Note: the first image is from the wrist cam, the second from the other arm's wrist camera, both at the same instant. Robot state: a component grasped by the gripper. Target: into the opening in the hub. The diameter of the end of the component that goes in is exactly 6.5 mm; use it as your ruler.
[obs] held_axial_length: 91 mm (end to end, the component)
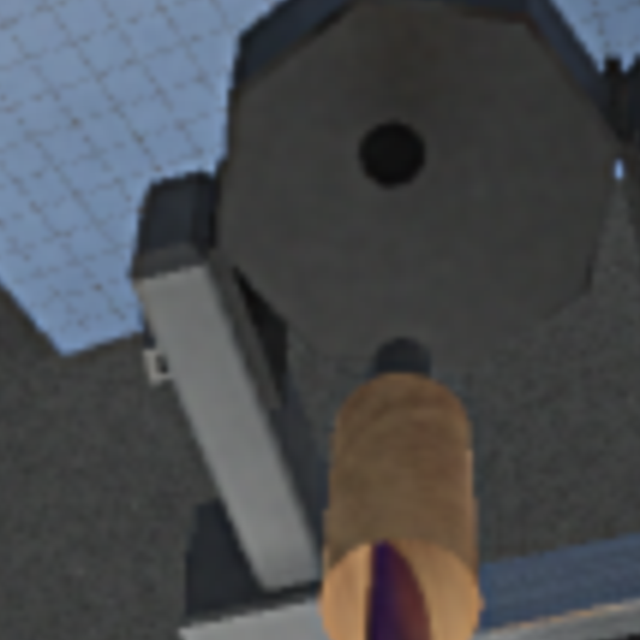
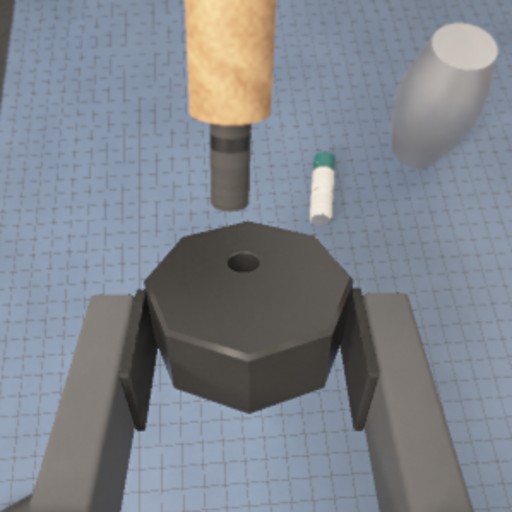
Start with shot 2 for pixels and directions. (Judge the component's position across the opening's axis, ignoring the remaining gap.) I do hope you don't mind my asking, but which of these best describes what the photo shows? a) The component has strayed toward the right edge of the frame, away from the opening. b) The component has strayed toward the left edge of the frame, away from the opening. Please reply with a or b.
b
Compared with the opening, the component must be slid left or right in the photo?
Right
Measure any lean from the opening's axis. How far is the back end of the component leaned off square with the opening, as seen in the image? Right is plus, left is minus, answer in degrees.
2°
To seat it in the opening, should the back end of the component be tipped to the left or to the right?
left
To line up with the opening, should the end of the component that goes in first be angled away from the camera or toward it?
away
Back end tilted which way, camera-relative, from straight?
Away from the camera.
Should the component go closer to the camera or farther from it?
Farther
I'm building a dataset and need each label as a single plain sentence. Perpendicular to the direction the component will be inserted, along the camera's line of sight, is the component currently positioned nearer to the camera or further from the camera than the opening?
It is positioned nearer to the camera.
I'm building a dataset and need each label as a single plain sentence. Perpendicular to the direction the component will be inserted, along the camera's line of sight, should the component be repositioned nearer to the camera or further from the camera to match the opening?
It should be repositioned further from the camera.
